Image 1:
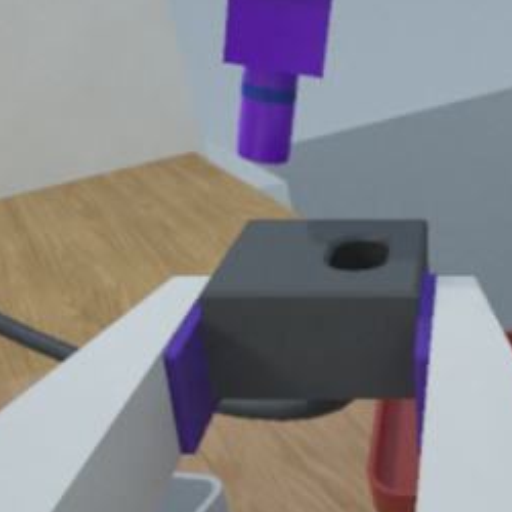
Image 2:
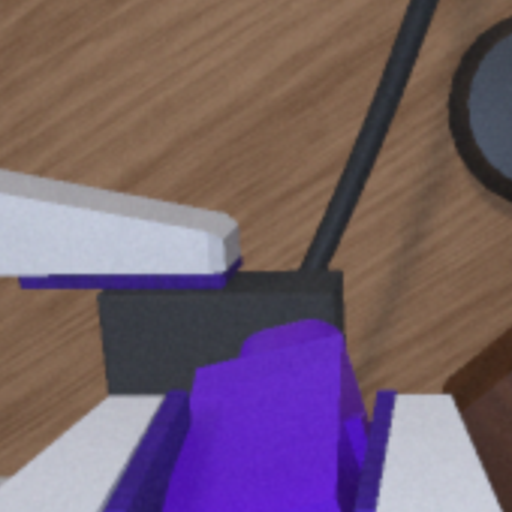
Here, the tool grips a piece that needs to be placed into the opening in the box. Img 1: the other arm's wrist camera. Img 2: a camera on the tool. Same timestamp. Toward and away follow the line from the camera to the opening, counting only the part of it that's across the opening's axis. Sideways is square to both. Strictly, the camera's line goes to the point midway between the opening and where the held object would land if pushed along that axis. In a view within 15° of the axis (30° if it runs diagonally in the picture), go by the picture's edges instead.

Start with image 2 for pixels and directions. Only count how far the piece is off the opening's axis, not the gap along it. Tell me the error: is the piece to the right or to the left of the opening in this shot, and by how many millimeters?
To the right, 2.6 millimeters
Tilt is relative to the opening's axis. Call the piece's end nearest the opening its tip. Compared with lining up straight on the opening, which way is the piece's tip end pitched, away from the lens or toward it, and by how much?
Toward the lens, 8°
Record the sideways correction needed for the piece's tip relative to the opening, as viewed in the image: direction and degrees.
Right, 8°
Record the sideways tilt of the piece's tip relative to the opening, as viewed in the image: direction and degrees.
Left, 8°
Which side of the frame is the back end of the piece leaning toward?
Right
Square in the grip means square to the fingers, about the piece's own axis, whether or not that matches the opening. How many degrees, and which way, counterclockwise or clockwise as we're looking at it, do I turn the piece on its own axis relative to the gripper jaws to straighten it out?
12 degrees clockwise
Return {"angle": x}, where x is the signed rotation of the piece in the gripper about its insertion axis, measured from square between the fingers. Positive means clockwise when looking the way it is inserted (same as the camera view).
{"angle": -12}
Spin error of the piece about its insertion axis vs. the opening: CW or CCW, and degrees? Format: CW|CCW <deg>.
CCW 13
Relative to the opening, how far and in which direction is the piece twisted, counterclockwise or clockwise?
It's twisted 13° counterclockwise.
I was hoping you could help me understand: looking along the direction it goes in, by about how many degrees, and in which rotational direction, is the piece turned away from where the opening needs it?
13° counterclockwise
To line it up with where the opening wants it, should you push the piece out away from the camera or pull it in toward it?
Push out
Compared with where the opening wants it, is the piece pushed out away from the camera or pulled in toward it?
Pulled in
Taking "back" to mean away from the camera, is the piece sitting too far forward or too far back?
too far forward
